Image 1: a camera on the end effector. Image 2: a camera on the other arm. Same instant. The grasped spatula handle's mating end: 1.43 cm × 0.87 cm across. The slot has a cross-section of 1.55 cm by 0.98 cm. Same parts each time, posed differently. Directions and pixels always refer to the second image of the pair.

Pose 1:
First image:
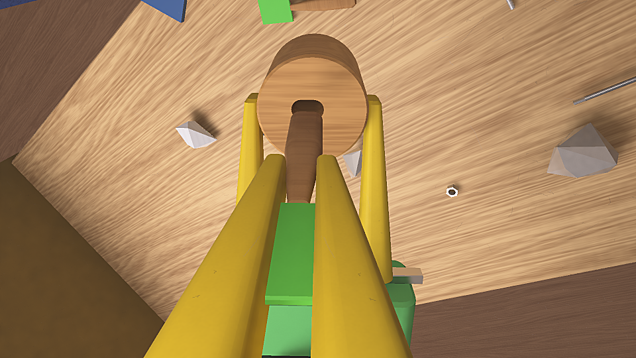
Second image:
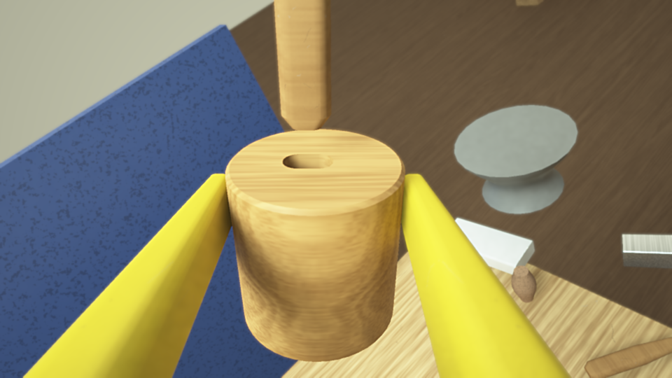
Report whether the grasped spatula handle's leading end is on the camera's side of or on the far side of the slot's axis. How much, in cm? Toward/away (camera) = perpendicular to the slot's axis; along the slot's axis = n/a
0.00 cm
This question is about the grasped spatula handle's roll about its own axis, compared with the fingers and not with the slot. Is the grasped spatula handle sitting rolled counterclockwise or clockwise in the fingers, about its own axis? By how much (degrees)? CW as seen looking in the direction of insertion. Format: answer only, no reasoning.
0 degrees
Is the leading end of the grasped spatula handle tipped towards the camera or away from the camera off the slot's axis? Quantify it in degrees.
0 degrees
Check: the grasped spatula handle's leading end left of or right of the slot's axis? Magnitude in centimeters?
0.00 cm
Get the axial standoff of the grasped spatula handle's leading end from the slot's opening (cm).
1.11 cm

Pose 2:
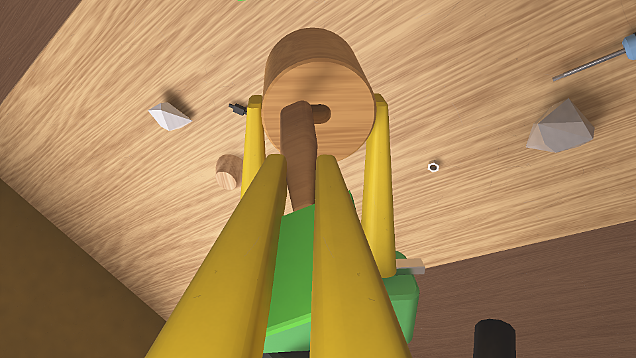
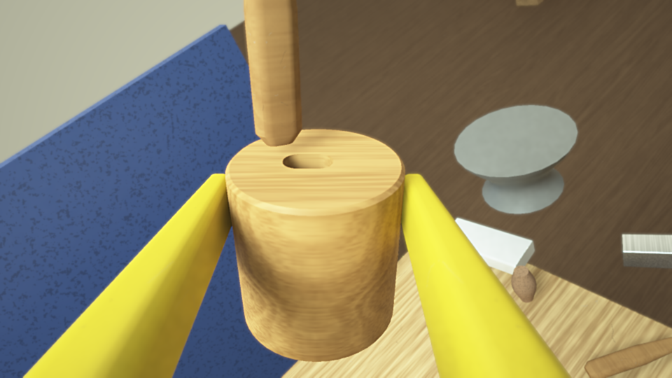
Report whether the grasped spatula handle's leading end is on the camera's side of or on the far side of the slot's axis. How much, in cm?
far side, 0.55 cm
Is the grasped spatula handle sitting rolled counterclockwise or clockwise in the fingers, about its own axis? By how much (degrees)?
counterclockwise, 23 degrees
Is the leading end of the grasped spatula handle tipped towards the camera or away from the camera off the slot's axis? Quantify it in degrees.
0 degrees
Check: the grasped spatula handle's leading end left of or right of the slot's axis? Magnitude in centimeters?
left, 0.82 cm
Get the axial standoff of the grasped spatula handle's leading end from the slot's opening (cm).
0.41 cm

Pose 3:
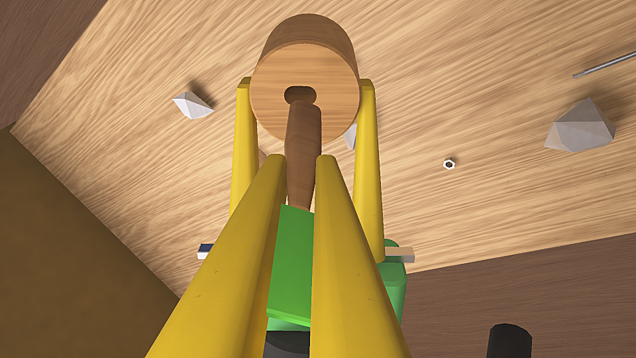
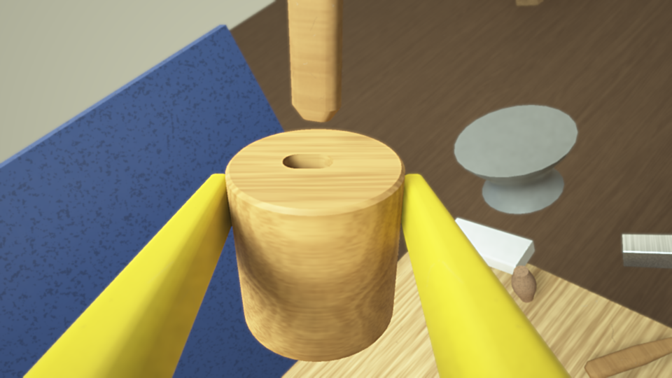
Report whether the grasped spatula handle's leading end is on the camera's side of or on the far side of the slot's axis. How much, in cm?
camera's side, 0.02 cm
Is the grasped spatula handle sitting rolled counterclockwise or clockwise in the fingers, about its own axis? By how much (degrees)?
clockwise, 20 degrees
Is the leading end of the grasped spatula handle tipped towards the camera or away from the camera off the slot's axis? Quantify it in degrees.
0 degrees
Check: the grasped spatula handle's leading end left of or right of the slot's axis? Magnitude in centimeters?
right, 0.29 cm
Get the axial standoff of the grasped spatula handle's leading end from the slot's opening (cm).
1.39 cm
